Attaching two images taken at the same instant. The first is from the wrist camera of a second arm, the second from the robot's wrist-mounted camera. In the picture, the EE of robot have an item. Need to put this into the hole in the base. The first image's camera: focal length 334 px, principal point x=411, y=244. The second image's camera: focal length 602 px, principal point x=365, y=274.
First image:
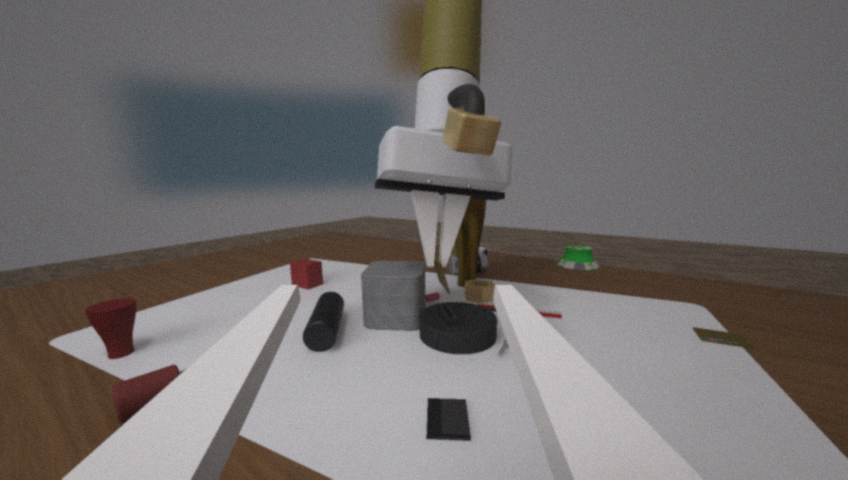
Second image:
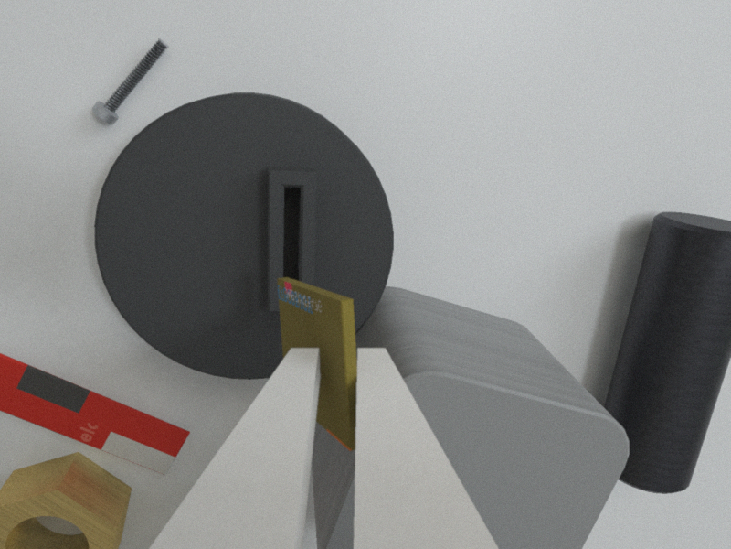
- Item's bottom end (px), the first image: x=444, y=286
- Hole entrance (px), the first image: x=447, y=310
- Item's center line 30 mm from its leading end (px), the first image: x=435, y=258
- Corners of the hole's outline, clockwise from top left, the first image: x=442, y=305, x=445, y=305, x=454, y=316, x=450, y=316
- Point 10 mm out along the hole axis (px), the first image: x=447, y=299
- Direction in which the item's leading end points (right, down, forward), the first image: [0.29, 0.86, 0.43]
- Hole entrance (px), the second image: x=291, y=244
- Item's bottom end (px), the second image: x=286, y=336
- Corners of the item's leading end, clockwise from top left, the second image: x=276, y=278, x=286, y=277, x=295, y=392, x=285, y=394
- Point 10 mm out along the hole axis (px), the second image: x=292, y=257
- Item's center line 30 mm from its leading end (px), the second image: x=346, y=373
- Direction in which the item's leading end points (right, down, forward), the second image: [-0.44, -0.10, 0.89]
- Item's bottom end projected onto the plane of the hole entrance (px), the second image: x=286, y=306
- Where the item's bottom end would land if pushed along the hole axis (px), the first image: x=444, y=304

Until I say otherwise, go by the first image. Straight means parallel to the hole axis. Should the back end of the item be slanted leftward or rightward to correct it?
It should be slanted rightward.

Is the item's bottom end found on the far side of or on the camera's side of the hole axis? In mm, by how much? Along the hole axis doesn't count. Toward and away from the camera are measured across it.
Far side, 14.4 mm

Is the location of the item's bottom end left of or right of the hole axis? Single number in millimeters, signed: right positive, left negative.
-3.0

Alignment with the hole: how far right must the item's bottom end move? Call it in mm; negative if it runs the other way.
3.0

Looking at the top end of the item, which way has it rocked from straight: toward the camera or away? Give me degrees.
Toward the camera, 16°

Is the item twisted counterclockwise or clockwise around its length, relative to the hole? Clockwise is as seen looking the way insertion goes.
Counterclockwise

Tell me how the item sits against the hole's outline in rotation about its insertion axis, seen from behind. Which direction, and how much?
Counterclockwise, 3 degrees
